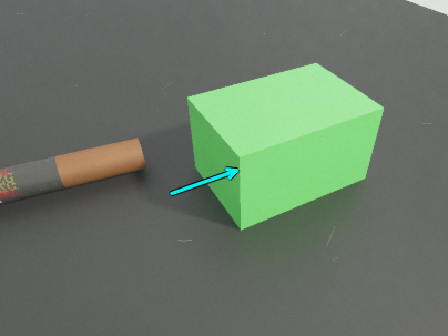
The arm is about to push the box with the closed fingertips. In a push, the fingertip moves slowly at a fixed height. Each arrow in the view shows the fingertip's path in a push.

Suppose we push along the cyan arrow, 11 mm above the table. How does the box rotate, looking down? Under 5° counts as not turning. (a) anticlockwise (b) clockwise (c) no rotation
c
